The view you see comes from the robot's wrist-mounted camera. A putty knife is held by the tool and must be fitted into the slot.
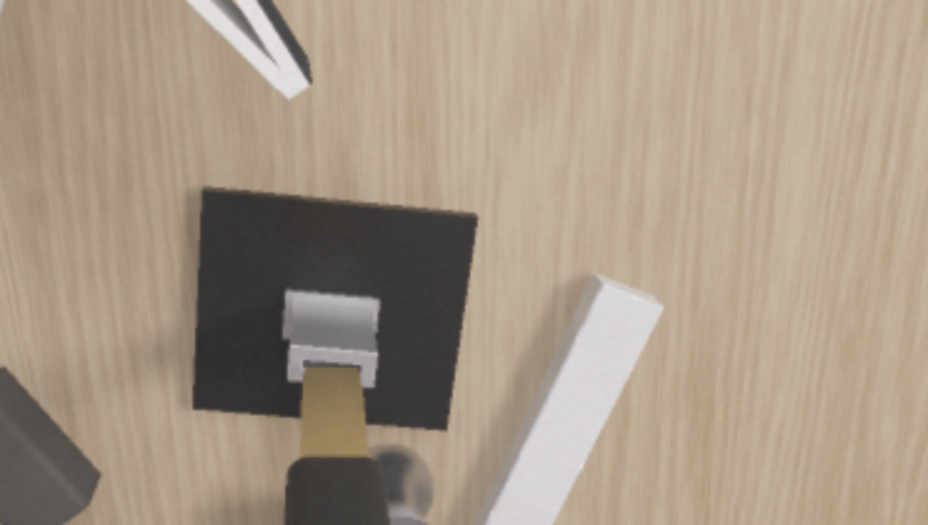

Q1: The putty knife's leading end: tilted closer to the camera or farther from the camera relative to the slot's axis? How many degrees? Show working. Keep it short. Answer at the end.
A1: If it were straight, the putty knife would be seen about 19° from end-on
It's seen about 19° from end-on
Its rear end leans 19 - 19 = 0°
Answer: 0°

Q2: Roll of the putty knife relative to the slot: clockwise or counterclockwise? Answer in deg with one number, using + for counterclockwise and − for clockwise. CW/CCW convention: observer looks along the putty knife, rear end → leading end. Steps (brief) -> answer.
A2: Across its leading end, its midline runs from x=305, y=368 to x=357, y=368
Matched to the slot, that would run from x=305, y=365 to x=357, y=370
So it's rolled about 5° counterclockwise
Answer: 5

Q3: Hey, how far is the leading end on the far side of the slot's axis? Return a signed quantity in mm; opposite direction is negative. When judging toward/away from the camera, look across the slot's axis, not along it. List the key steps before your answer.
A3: Leading end at x=331, y=368, slot at x=332, y=367
Gap along the axis ≈ 10.9 mm
Pushed straight in, it lands at x=331, y=353
Its miss has a component of 14.0 px closer to the camera
Scale that way ≈ 4.03 px/mm
Offset = 14.0 / 4.03 = 3.5 mm
Answer: -3.5

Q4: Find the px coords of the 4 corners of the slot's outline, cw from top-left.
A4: x=302, y=360, x=362, y=365, x=361, y=374, x=302, y=368

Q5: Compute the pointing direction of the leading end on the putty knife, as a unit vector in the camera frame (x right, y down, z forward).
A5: [-0.03, -0.46, 0.89]

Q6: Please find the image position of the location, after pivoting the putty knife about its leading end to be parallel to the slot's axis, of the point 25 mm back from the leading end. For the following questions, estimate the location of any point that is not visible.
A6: x=332, y=406

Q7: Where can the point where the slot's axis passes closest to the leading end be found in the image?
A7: x=332, y=382

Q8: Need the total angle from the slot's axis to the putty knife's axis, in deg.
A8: 0
